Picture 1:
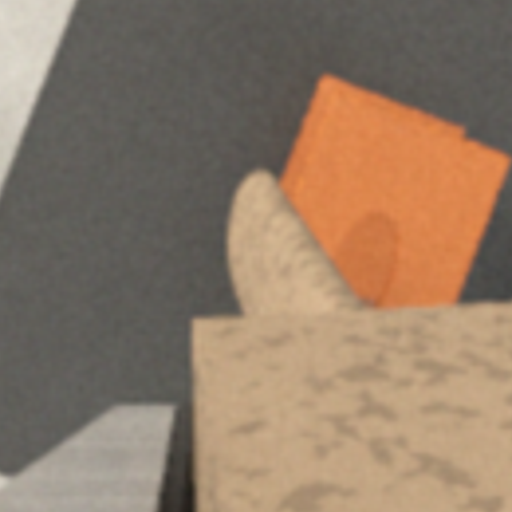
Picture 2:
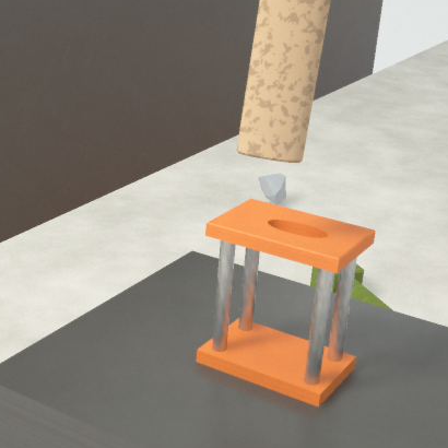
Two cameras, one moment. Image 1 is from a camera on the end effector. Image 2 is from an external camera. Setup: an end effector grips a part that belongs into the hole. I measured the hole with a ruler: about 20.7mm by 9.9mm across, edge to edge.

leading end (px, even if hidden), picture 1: (259, 242)
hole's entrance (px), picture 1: (361, 273)
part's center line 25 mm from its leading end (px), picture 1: (286, 296)
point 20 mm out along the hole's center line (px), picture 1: (371, 304)
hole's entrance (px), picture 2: (297, 228)
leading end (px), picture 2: (268, 157)
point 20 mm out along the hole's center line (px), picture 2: (304, 168)
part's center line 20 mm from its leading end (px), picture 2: (280, 88)
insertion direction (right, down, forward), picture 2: [-0.05, 0.92, 0.40]
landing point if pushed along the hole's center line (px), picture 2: (260, 242)
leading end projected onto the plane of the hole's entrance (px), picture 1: (262, 209)
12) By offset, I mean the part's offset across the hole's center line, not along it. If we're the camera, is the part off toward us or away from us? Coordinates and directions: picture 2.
toward us
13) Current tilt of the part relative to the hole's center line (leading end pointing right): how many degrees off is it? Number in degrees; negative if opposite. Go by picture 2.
-4
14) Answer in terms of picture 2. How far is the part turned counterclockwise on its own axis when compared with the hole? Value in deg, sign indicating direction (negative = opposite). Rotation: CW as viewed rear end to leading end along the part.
22
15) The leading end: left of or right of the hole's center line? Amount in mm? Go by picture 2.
10.8 mm left
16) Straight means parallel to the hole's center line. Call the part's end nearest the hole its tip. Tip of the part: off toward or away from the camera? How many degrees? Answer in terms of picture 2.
Toward, 8°
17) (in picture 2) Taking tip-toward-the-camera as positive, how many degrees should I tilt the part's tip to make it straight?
-8 degrees
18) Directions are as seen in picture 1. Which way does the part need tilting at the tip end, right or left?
Right
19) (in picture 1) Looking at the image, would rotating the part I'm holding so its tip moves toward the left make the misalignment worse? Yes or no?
Yes
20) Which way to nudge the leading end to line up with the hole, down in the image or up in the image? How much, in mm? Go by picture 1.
10.1 mm down
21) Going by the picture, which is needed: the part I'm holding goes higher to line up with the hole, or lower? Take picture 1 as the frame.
lower
